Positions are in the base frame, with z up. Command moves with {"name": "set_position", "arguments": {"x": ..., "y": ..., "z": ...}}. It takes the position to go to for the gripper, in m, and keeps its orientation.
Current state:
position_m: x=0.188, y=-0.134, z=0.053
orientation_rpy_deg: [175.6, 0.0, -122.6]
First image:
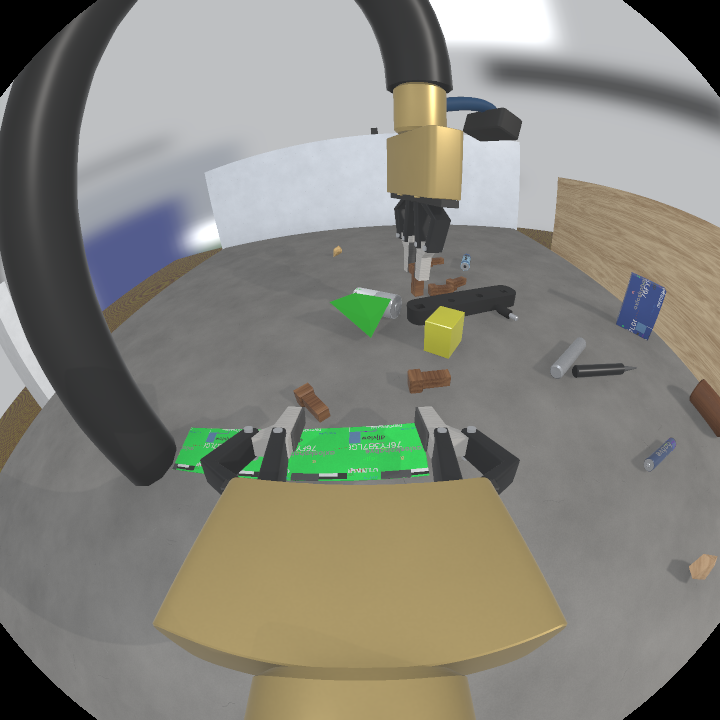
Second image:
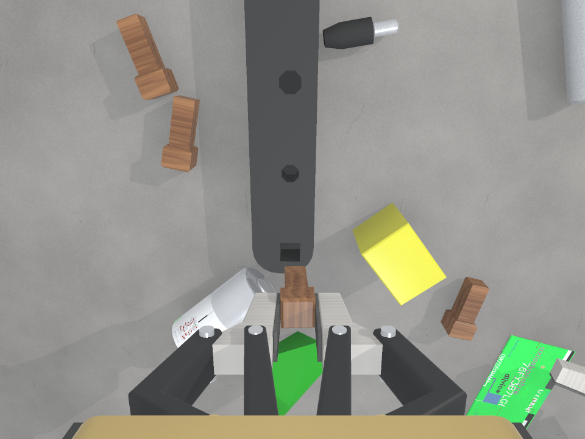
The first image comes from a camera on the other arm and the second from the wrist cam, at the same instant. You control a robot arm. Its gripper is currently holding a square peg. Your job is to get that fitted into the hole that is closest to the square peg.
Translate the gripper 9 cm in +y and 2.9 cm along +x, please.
{"name": "set_position", "arguments": {"x": 0.217, "y": -0.044, "z": 0.053}}
